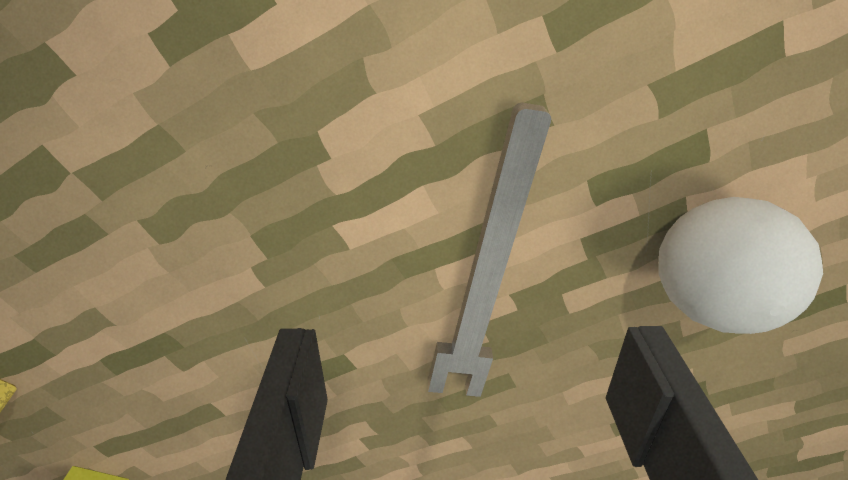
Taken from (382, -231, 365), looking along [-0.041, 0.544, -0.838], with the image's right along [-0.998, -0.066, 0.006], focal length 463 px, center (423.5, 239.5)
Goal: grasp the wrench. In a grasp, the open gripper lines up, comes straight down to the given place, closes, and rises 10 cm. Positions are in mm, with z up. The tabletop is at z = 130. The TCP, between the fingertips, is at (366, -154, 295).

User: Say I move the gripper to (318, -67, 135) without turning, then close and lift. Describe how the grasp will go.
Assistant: It's held firmly, and lifts cleanly.

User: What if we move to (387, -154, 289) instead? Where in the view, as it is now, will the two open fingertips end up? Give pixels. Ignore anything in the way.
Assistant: (234, 338) and (514, 336)

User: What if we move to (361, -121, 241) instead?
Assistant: (369, 311) and (549, 310)

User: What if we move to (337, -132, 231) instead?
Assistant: (438, 274) and (614, 272)

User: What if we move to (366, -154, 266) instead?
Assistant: (341, 282) and (577, 280)
